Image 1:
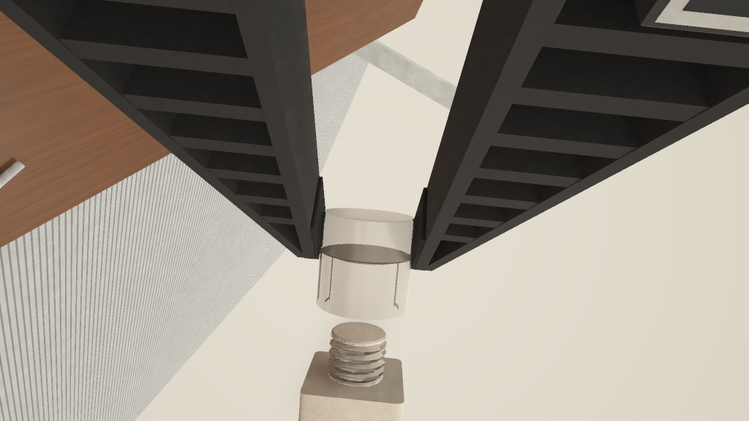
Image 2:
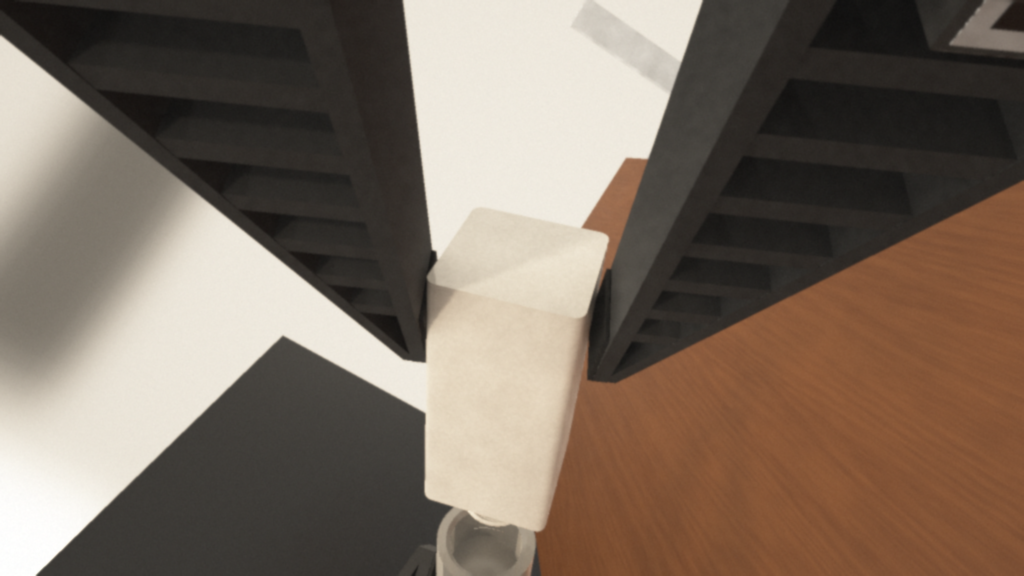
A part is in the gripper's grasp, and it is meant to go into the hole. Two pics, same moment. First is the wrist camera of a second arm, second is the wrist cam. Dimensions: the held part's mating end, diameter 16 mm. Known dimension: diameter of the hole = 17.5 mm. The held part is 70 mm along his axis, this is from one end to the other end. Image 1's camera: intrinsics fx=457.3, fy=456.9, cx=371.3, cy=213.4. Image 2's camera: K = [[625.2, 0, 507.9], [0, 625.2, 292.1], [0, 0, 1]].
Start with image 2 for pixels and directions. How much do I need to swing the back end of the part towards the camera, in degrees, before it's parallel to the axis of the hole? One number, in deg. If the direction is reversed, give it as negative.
0
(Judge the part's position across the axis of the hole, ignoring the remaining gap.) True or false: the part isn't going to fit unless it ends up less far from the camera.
True
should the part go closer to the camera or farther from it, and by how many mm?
closer to the camera, 5.1 mm
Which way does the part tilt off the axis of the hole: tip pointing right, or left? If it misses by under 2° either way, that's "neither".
neither
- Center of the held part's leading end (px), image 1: (359, 331)
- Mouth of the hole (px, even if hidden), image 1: (361, 304)
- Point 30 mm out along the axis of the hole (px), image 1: (352, 411)
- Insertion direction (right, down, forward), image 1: [0.09, -0.99, -0.12]
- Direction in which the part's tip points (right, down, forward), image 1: [0.09, -0.99, -0.11]
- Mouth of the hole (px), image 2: (486, 539)
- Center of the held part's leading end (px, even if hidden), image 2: (496, 498)
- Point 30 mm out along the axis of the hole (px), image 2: (494, 461)
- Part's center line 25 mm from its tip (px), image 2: (504, 429)
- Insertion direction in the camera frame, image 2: [-0.08, 0.79, 0.61]
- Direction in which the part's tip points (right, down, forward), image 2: [-0.08, 0.79, 0.61]
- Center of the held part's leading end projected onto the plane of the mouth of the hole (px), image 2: (493, 520)
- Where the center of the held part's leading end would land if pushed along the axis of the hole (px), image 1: (362, 298)
